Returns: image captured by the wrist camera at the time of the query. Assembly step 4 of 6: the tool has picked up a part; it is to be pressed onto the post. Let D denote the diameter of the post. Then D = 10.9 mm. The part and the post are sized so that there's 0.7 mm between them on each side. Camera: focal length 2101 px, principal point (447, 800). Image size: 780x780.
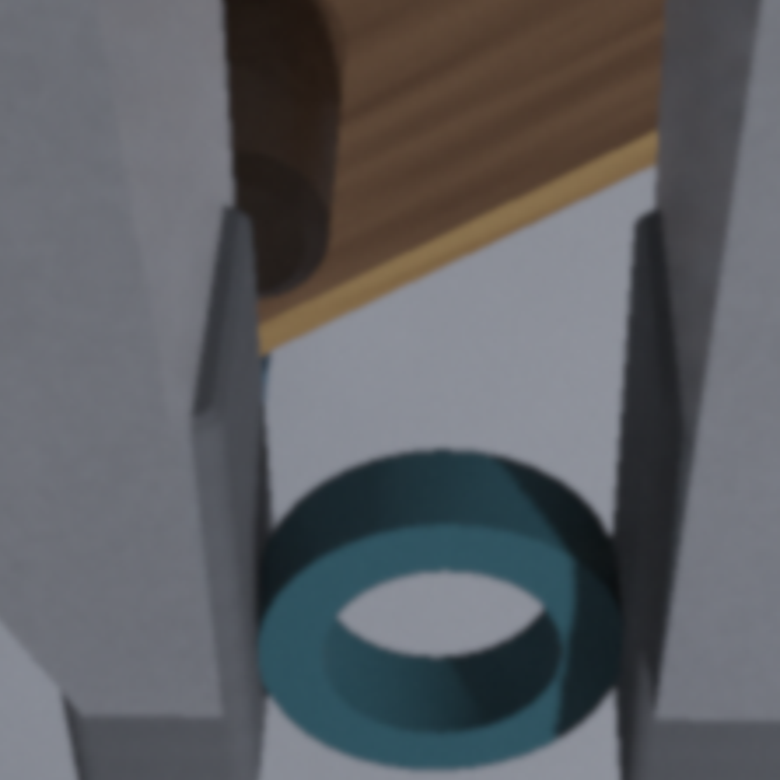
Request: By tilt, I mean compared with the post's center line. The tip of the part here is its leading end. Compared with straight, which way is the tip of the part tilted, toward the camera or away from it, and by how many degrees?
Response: Toward the camera, 5°
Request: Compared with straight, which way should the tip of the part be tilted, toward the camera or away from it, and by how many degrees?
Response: Away from the camera, 5°
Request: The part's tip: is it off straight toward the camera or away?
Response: Toward, by 5°.
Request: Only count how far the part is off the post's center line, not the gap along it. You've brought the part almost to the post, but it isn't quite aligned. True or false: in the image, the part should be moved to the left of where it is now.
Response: True
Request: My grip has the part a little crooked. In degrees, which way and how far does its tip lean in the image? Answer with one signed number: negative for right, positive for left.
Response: 3°
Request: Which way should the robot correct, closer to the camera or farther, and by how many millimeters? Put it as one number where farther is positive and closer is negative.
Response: +1.4 mm
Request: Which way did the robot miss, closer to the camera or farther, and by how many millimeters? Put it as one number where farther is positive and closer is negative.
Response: -1.4 mm
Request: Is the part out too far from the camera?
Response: No
